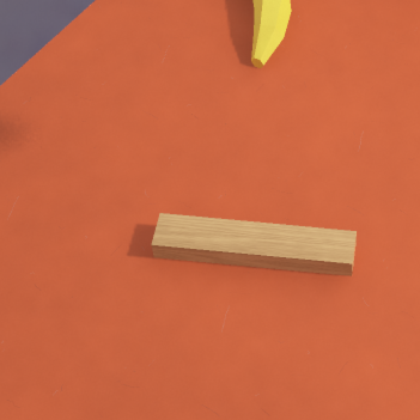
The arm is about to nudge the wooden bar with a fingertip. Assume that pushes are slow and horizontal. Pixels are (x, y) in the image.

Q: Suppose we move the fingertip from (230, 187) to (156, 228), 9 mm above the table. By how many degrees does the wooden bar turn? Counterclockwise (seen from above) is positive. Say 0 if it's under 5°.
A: 15
